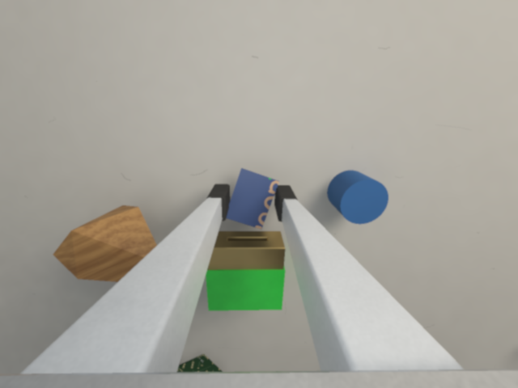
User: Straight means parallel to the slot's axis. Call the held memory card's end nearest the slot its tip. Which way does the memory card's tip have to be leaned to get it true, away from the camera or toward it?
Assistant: Away
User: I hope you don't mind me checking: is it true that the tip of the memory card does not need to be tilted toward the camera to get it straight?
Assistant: Yes
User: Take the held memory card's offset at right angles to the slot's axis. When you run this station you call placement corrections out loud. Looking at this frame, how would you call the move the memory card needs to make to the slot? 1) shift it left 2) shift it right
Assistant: 2
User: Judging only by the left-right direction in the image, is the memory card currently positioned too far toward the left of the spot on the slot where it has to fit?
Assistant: Yes
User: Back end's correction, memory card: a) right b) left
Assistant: b
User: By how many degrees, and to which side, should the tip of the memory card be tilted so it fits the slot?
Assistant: 18° to the right
